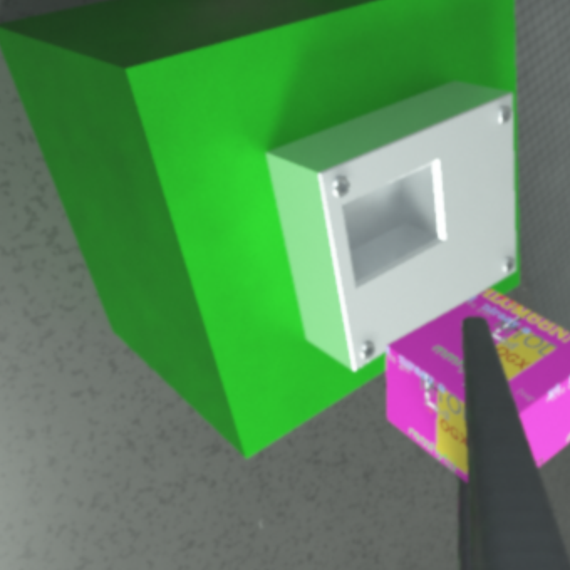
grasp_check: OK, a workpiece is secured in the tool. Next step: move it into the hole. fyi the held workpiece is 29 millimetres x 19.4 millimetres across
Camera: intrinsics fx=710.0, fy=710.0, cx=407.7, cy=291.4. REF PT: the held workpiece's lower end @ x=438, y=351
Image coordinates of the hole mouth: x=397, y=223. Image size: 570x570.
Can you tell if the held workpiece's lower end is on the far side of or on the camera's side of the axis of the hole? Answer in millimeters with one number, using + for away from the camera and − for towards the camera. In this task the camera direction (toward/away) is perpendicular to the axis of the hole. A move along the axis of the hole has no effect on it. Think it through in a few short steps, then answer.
Leading end at x=438, y=351, hole at x=397, y=223
Gap along the axis ≈ 59.0 mm
Pushed straight in, it lands at x=282, y=263
Its miss has a component of 86.1 px towards the camera
Scale that way ≈ 2.64 px/mm
Offset = 86.1 / 2.64 = 32.6 mm
Answer: -32.6
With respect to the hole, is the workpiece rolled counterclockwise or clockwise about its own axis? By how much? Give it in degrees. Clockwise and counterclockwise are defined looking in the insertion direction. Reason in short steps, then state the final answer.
Across its leading end, its midline runs from x=386, y=382 to x=484, y=323
Matched to the hole, that would run from x=386, y=385 to x=485, y=321
So it's rolled about 3° clockwise
Answer: 3° clockwise
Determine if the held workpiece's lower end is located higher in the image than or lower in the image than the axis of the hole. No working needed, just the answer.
lower
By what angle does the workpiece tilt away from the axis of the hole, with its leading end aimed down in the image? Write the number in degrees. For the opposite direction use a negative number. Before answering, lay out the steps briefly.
Leading end at x=438, y=351
20 mm back along its center line: x=510, y=400
If it were straight, that would be at x=511, y=393
The difference has a component of 7.0 px down in the image
At about 5.2 px/mm, that's 7.0 / 5.2 = 1.3 mm
Its tail end leans asin(1.3 / 20) = 4° that way, so its leading end points up in the image
Answer: -4
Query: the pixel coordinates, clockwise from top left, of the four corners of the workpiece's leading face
x=385, y=344, x=487, y=287, x=482, y=357, x=386, y=418
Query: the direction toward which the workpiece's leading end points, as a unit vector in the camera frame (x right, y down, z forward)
[-0.67, -0.42, 0.61]
